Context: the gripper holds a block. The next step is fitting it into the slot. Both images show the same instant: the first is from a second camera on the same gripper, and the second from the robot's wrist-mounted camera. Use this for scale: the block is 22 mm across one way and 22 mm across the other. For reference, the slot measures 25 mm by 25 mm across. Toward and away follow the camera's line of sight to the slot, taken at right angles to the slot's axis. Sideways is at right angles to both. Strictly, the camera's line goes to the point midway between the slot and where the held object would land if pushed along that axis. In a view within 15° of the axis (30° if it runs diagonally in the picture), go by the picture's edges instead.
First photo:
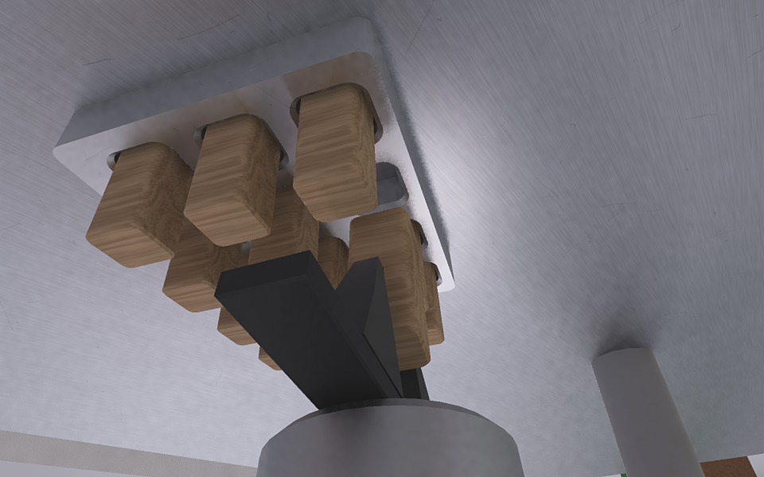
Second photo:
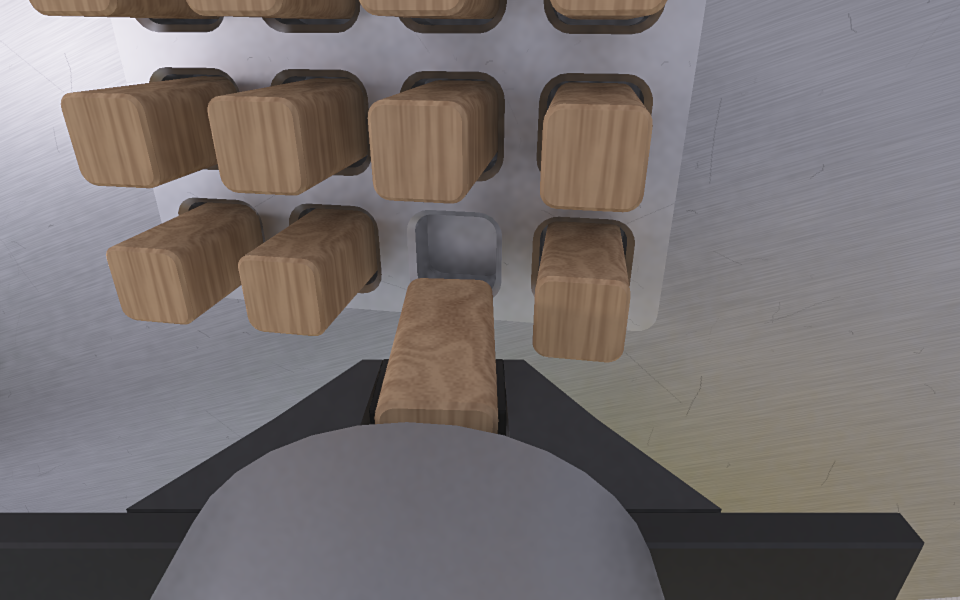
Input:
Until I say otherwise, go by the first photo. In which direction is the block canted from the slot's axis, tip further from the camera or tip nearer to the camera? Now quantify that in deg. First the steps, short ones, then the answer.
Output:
If it were straight, the block would be seen about 53° from end-on
It's seen about 43° from end-on
Its back end leans 53 - 43 = 10° nearer to the camera, so its tip points further from the camera
So: further, 10°
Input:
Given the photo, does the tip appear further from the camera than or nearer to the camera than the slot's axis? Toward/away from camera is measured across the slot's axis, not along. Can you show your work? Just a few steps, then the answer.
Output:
The first photo: tip at (384, 232), slot at (371, 190)
The second photo: tip at (449, 315), slot at (454, 257)
Let g be the gap along the axis, d the offset away from the first photo's camera, and s the offset to the right in the first photo
s ≈ 4.3 mm
In the first photo it looks 15.9 mm out along the axis: 0.74 g + 0.68 d - 0.01 s = 15.9
In the second photo it looks 6.6 mm across the axis (right is positive): -0.97 d + 0.23 s = 6.6
Solving: g = 26.9 mm, d = -5.8 mm
So: nearer
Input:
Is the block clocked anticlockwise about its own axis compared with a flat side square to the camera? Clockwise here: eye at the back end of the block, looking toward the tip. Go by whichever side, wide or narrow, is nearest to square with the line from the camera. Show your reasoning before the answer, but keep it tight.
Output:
Across its tip, its midline runs from (358, 238) to (410, 226)
Square to the camera, that would run from (357, 233) to (410, 231)
So it's rolled about 14° anticlockwise
So: yes
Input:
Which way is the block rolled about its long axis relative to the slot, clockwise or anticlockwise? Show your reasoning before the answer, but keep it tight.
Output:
Across its tip, its midline runs from (358, 238) to (410, 226)
Matched to the slot, that would run from (359, 238) to (409, 226)
So it's rolled about 2° clockwise
So: clockwise
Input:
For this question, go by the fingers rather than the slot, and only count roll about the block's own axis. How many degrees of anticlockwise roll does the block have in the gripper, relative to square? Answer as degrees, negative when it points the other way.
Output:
-2
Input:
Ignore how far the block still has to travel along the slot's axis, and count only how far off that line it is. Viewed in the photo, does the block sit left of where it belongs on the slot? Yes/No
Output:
No
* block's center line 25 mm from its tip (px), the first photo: (386, 283)
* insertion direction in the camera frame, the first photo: [-0.05, -0.80, 0.59]
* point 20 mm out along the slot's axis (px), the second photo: (439, 283)
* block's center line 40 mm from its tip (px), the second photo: (440, 410)
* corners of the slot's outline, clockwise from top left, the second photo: (412, 215), (495, 220), (494, 297), (416, 291)
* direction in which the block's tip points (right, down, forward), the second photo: [0.00, -0.46, 0.89]
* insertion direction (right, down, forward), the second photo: [0.17, -0.43, 0.89]
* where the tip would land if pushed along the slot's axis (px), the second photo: (468, 275)
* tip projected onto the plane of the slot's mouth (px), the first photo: (380, 180)
